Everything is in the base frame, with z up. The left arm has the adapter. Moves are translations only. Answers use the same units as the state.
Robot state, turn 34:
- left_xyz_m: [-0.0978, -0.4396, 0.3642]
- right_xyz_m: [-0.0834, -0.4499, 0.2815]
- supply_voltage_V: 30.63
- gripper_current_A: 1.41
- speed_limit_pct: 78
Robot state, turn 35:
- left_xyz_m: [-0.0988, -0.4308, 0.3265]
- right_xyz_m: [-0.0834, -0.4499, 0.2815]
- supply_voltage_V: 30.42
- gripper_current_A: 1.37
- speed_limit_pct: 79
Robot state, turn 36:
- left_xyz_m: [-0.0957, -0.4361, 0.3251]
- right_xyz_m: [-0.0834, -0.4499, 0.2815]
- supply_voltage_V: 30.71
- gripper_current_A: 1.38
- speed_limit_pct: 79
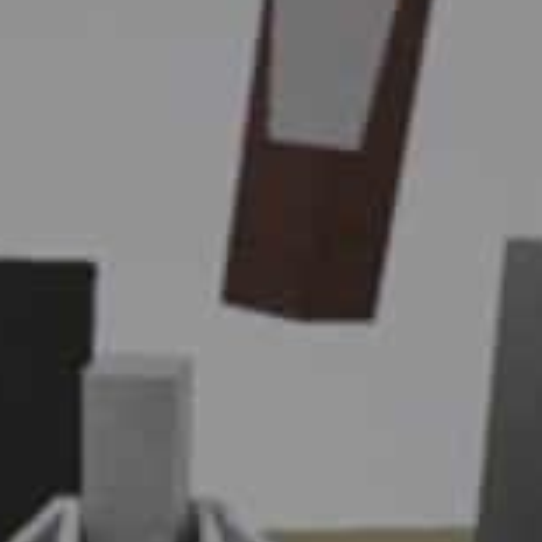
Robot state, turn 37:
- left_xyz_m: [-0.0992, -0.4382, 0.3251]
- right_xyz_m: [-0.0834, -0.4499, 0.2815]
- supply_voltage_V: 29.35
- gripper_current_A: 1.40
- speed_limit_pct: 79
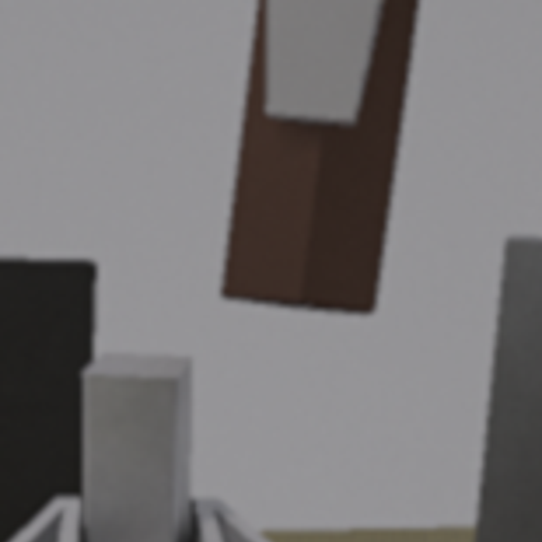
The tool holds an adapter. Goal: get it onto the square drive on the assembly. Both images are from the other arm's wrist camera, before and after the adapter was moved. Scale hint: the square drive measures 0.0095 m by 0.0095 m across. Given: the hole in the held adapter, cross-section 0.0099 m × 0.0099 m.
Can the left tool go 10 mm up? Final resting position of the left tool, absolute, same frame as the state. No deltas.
[-0.0992, -0.4382, 0.3351]
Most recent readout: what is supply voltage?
29.35 V
